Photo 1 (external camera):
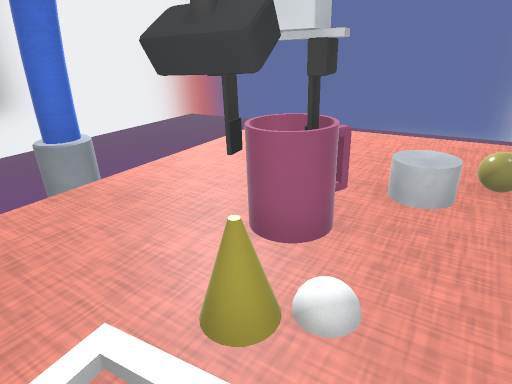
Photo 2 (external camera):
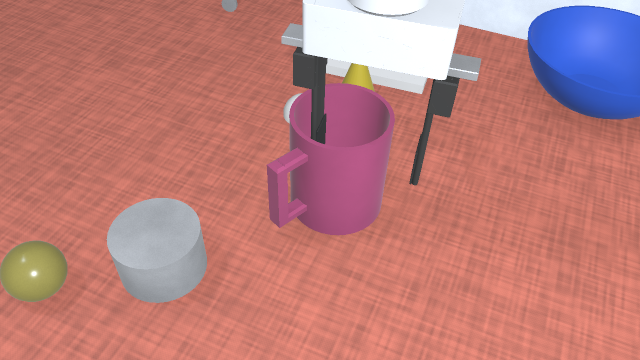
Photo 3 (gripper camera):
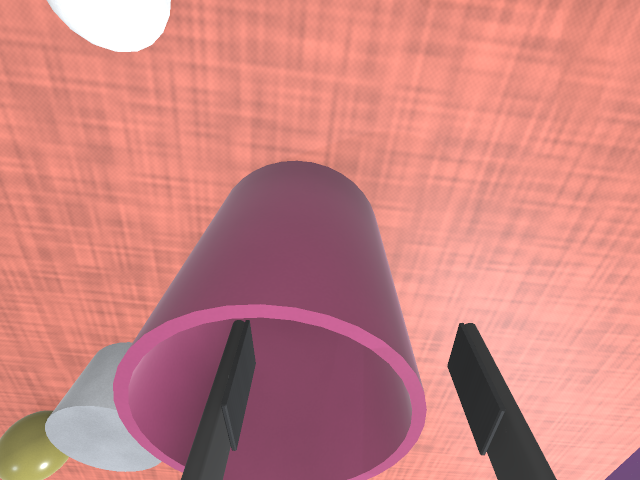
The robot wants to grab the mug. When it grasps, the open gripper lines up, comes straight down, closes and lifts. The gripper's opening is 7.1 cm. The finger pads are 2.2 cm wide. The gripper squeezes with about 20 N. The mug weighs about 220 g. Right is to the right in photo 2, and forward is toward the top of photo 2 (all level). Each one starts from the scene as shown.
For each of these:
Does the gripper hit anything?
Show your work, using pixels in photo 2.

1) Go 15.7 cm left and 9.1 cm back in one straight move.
Path of the gripper's tip: (365, 163) to (130, 258)
Height above the table: 5.9 cm to 5.9 cm
After 0.9 cm, a finger hits the mug at (300, 133).
Answer: Yes

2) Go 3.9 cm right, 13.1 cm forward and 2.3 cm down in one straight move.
Path of the gripper's tip: (365, 163) to (396, 86)
Height above the table: 5.9 cm to 3.6 cm
After 3.1 cm, a finger hits the mug at (332, 85).
Answer: Yes
